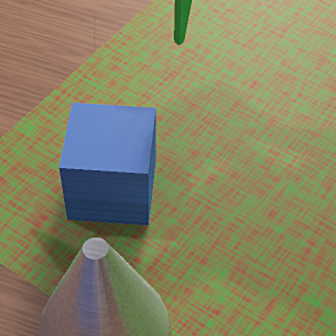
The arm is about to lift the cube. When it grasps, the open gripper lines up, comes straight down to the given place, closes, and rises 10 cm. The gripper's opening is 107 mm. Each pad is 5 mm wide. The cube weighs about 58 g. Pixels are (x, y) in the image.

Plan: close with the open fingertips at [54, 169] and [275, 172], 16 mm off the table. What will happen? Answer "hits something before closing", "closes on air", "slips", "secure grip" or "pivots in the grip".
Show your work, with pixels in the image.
Way in: clear.
The fingers overlap it by 25 mm from their tips.
Width at the pads: 39 mm
Once gripped, the pads press on it head-on.
Weight: about 58 g
Center of mass: [110, 164], 0 mm horizontally from the middle of where it's gripped
The pads can hold that.
Answer: secure grip
